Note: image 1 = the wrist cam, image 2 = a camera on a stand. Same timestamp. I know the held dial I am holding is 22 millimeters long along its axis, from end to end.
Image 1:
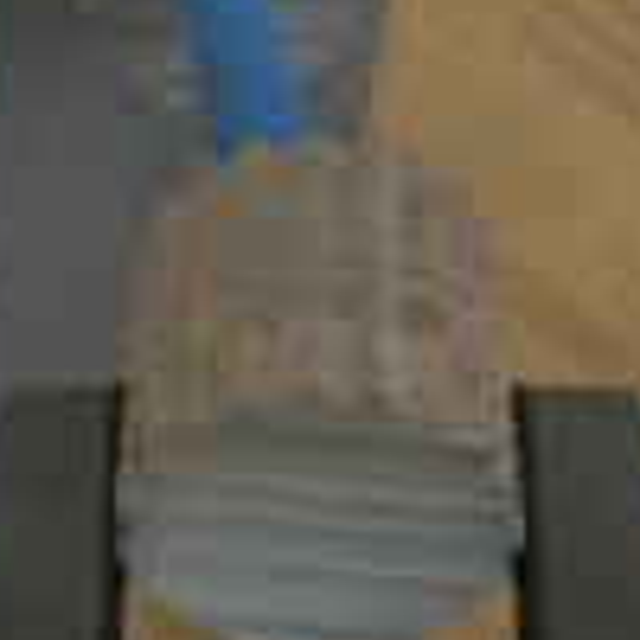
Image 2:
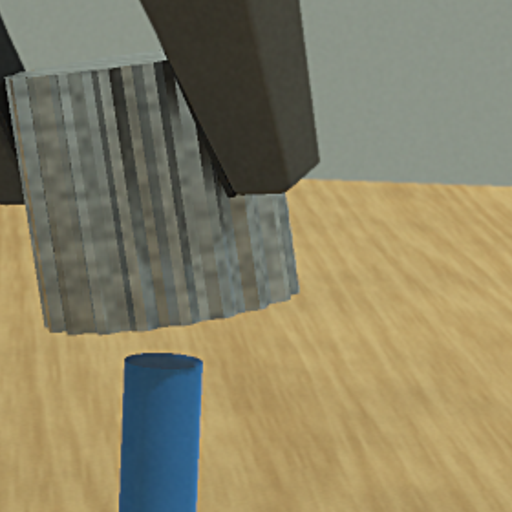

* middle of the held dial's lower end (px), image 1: (319, 270)
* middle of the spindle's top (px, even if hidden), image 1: (285, 222)
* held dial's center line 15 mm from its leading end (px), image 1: (319, 446)
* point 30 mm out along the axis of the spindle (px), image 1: (371, 543)
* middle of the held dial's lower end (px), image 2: (173, 308)
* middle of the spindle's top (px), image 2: (163, 360)
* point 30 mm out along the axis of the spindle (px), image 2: (177, 14)
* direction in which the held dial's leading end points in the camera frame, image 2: [0.13, 0.98, 0.16]
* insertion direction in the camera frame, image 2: [-0.06, 0.98, 0.19]
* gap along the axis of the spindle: 5 mm
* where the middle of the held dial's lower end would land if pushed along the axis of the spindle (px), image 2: (170, 364)
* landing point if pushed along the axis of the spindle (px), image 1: (306, 227)
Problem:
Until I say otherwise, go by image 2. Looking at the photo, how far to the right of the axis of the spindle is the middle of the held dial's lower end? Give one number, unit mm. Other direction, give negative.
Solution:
1
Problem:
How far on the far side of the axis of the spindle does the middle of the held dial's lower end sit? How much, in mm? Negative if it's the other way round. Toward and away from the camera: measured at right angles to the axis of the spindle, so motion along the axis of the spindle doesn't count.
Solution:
-1
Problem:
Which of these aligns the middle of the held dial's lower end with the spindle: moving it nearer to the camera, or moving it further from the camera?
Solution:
further
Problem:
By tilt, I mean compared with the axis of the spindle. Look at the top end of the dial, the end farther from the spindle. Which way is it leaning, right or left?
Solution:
Left
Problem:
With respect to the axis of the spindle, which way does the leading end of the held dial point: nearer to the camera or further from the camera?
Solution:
nearer
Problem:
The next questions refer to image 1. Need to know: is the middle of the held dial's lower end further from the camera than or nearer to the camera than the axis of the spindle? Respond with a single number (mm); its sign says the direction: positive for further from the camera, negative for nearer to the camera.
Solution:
1
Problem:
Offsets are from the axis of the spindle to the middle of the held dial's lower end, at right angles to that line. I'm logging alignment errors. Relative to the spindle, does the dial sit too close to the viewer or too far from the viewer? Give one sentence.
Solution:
It sits too far from the viewer.
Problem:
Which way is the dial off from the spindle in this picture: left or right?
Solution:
right
